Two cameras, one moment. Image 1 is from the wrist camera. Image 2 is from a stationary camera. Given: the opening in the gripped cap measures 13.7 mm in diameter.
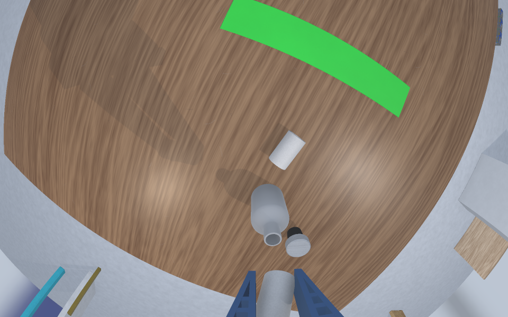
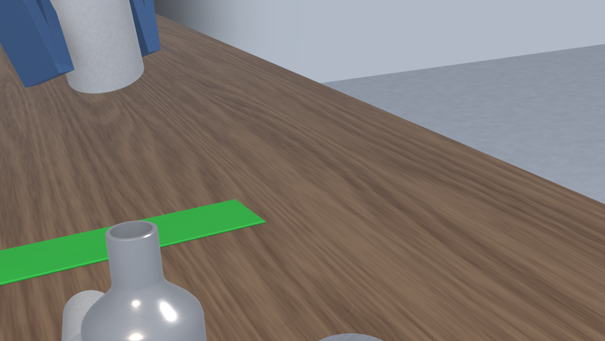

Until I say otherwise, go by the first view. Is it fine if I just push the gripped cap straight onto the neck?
Not yet. Tilt the gripped cap's back end 16 deg right and 8 deg to the near side, pivoting on its leading end. Move the gripped cap 1 mm left and 3 mm to the far side. Then guide it straight on.
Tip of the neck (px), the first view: [272, 239]
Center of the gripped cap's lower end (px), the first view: [279, 278]
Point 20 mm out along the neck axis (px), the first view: [275, 258]
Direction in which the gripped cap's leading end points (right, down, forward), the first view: [0.24, -0.46, 0.86]
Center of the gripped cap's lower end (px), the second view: [106, 75]
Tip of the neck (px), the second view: [131, 229]
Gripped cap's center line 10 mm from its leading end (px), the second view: [97, 37]
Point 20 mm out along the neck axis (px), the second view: [121, 155]
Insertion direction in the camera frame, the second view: [0.05, 0.95, 0.31]
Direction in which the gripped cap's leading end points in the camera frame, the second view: [0.08, 0.81, 0.58]
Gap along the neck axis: 40 mm
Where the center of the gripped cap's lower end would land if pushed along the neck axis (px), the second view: [126, 226]
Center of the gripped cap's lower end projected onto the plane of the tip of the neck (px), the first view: [273, 236]
